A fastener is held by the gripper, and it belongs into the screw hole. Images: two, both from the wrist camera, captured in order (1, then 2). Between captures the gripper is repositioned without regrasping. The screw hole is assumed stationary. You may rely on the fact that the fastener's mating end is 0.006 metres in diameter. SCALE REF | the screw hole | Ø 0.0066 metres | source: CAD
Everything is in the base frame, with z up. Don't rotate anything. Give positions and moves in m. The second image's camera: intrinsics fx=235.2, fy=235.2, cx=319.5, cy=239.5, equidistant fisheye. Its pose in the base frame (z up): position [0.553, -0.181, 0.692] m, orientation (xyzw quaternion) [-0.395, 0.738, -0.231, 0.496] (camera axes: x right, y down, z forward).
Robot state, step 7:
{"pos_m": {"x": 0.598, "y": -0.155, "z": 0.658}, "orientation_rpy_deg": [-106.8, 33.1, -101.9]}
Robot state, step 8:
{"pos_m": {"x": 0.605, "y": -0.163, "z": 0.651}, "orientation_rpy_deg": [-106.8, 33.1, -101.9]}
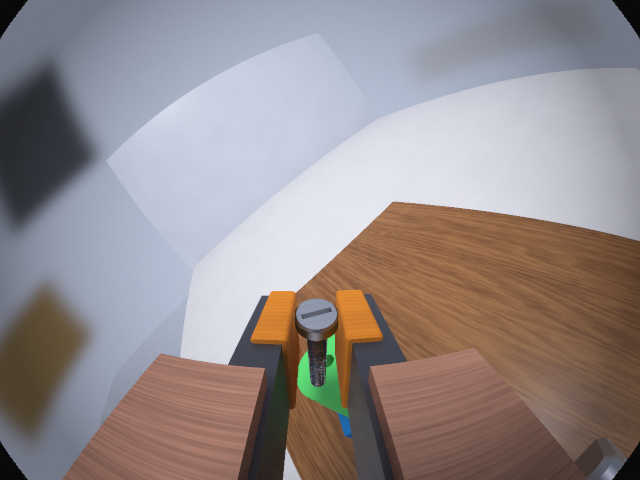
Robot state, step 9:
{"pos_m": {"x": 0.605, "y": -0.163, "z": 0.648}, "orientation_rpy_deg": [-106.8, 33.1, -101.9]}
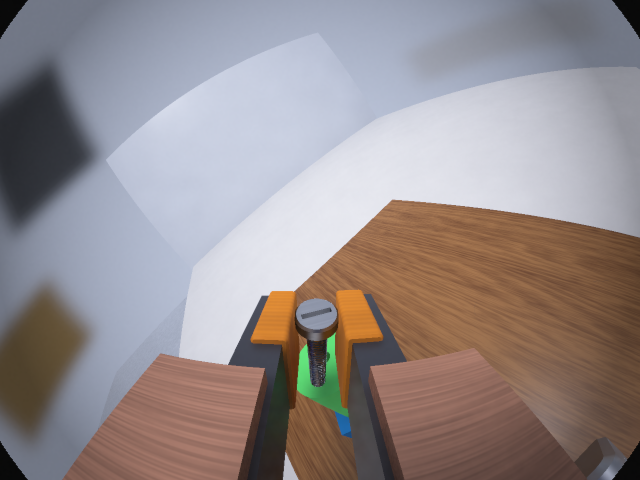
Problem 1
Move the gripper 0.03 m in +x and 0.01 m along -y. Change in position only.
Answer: {"x": 0.030, "y": -0.010, "z": 0.000}
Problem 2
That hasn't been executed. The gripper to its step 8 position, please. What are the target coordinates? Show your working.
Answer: Now at {"x": 0.605, "y": -0.163, "z": 0.648}
Move by {"x": 0.000, "y": 0.000, "z": 0.003}
x: 0.605 + 0.000 = 0.605
y: -0.163 + 0.000 = -0.163
z: 0.648 + 0.003 = 0.651
Final answer: {"x": 0.605, "y": -0.163, "z": 0.651}
